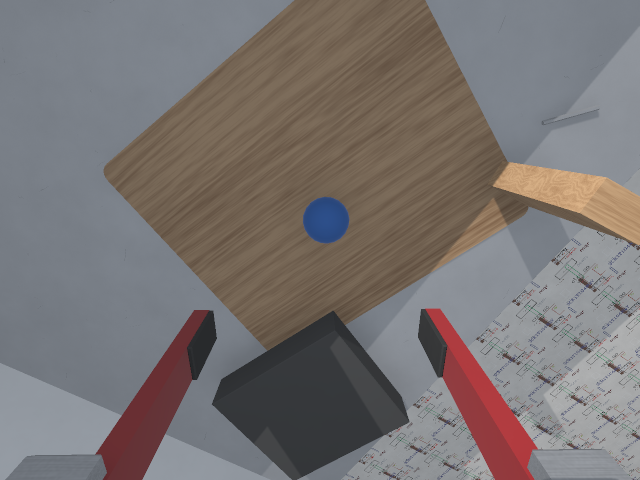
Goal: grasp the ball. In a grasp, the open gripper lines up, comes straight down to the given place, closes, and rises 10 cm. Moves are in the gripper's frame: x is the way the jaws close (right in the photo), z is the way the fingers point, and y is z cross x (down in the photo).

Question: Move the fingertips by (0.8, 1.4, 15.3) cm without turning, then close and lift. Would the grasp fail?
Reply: Yes.

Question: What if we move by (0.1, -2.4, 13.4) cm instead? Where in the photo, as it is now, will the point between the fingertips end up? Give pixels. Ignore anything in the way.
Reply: (318, 203)

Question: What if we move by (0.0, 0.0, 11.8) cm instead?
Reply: (317, 238)

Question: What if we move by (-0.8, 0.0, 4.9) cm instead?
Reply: (303, 275)

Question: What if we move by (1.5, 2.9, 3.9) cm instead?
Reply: (343, 327)

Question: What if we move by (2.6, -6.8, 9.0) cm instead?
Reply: (356, 152)

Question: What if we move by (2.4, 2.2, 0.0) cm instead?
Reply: (370, 363)

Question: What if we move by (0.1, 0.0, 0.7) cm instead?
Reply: (320, 314)
